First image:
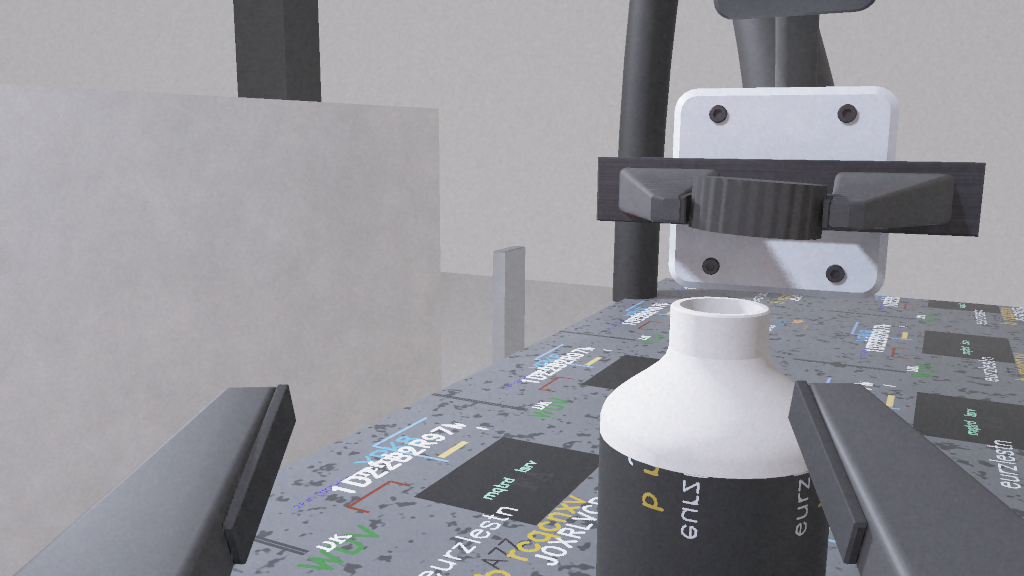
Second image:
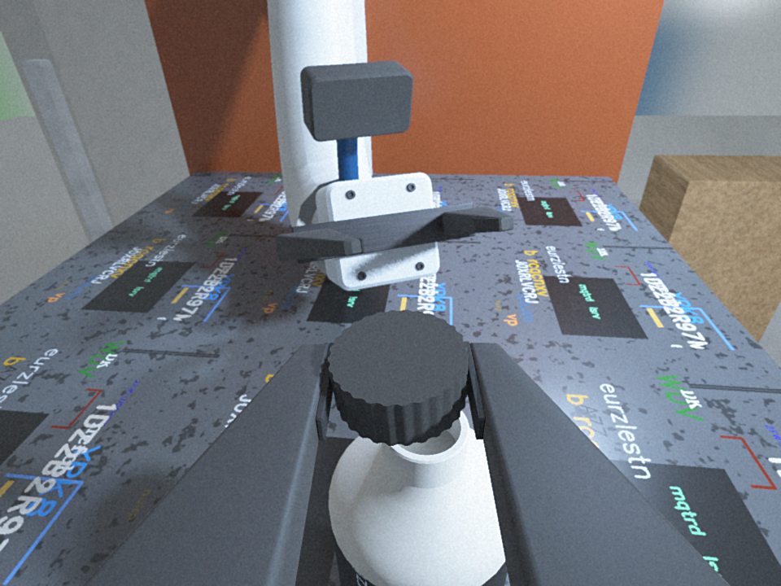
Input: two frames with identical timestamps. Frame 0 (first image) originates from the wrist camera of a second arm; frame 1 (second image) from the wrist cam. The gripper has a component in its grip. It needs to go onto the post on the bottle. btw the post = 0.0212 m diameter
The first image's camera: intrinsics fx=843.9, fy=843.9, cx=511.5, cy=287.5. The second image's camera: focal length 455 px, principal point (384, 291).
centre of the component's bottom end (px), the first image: (753, 231)
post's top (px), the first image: (720, 305)
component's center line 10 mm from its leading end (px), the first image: (758, 185)
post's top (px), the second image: (424, 424)
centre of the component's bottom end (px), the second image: (400, 390)
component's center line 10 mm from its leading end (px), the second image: (397, 356)
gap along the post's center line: 16.0 mm
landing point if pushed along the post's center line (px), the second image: (401, 440)
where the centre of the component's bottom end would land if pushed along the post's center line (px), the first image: (749, 303)

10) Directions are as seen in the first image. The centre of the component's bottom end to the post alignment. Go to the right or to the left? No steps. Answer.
left

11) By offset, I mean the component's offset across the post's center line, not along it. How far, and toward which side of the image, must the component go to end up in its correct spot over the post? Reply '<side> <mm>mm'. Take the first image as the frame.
left 6.2mm

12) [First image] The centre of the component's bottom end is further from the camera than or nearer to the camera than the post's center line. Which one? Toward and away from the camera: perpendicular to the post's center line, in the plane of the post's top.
further

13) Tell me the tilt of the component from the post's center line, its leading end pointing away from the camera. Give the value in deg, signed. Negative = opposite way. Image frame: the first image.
-1.8

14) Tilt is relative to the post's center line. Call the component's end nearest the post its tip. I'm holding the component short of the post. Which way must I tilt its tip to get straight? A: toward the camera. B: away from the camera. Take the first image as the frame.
B

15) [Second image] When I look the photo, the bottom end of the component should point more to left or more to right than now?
left

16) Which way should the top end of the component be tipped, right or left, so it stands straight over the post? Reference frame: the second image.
It should be tipped right.
